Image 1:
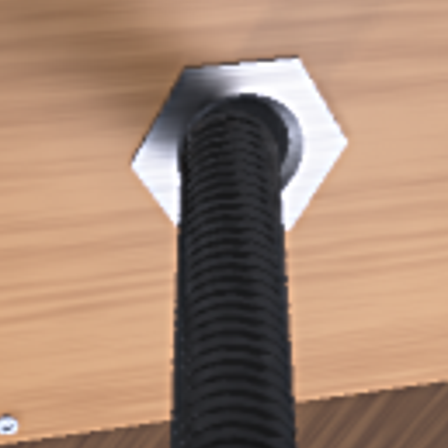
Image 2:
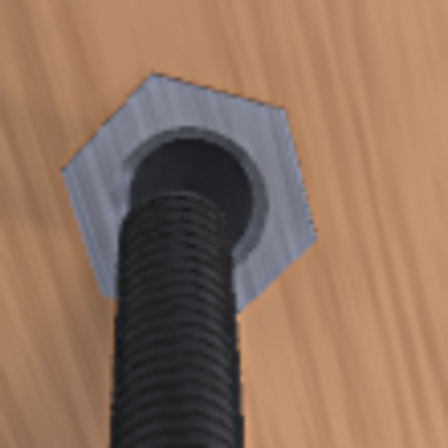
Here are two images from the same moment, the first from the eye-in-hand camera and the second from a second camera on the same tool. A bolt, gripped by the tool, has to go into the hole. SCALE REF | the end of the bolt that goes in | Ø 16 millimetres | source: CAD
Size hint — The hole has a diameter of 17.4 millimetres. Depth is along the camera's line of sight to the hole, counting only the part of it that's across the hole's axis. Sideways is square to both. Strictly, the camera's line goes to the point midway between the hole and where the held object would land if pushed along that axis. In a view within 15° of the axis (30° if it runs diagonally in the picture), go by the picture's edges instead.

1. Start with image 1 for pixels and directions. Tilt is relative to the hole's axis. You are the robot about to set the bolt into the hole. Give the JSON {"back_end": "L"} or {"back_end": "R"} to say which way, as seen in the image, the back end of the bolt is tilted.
{"back_end": "L"}
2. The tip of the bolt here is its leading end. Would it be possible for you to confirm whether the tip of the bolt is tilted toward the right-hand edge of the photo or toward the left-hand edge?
It is tilted toward the right-hand edge.
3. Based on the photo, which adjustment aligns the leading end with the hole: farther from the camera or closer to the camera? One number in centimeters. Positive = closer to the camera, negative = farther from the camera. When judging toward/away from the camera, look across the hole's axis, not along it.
-0.35
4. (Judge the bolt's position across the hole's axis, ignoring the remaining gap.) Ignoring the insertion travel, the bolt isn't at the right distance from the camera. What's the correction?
Move it farther from the camera.
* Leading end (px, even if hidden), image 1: (230, 152)
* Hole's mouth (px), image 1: (240, 153)
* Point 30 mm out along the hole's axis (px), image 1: (287, 256)
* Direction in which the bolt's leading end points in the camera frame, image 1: [-0.02, -0.71, 0.70]
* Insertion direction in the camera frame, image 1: [-0.24, -0.69, 0.68]
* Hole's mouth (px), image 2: (189, 206)
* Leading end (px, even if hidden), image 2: (174, 238)
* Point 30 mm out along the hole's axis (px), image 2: (176, 283)
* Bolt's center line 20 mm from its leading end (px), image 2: (175, 320)
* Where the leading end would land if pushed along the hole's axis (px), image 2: (176, 229)
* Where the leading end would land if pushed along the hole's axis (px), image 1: (225, 140)
